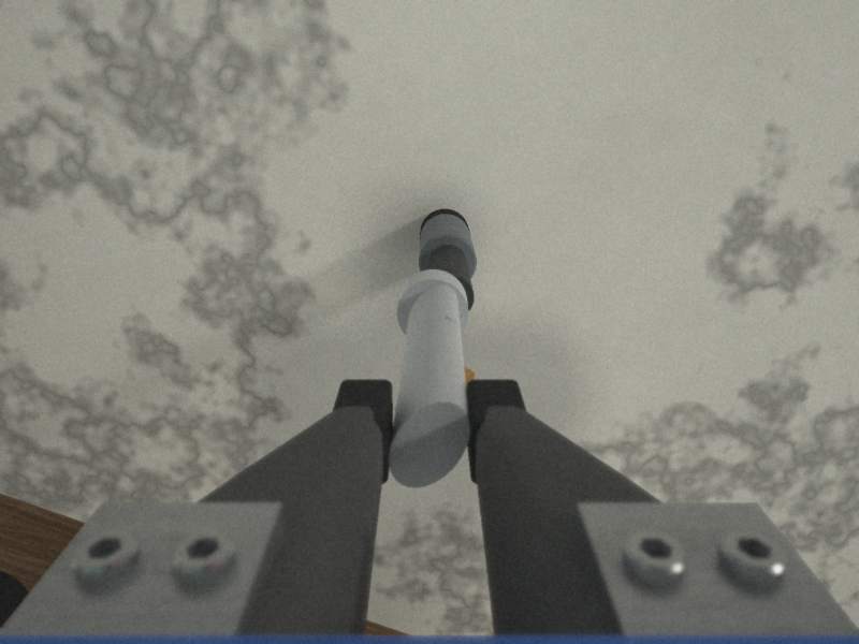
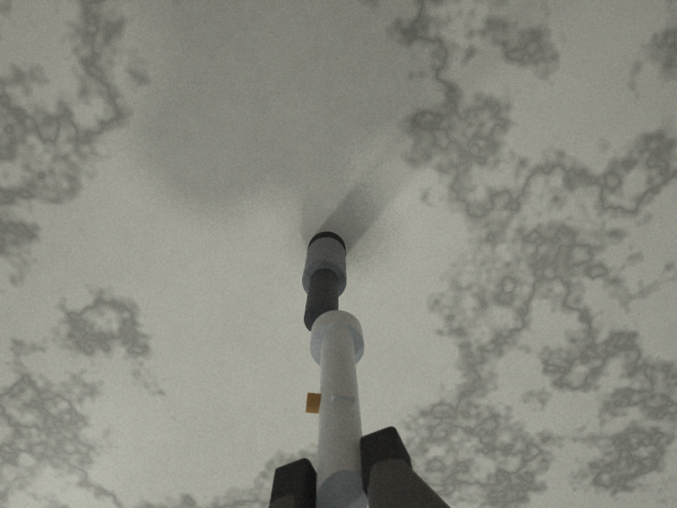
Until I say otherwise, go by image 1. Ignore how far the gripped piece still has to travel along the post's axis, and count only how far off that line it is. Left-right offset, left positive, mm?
5.3 mm

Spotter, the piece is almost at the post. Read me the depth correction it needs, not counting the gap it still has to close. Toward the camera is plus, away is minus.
-2.9 mm

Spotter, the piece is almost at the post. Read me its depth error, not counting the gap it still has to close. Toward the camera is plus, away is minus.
+2.9 mm
